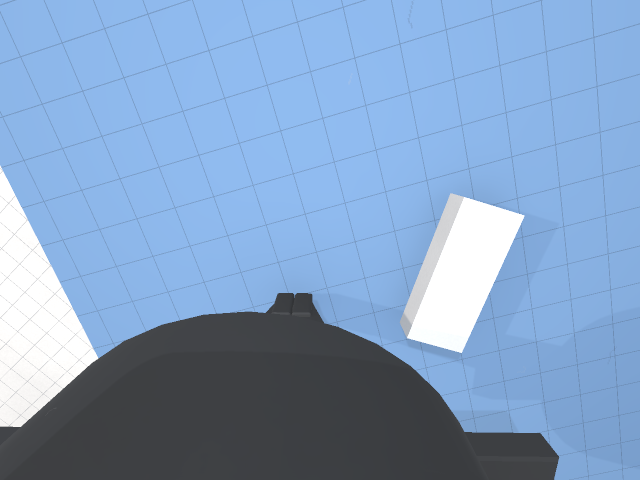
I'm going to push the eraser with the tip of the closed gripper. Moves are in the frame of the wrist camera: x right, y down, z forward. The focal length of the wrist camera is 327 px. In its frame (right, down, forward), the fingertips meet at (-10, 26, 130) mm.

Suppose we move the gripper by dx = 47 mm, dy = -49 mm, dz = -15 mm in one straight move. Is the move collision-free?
Yes.
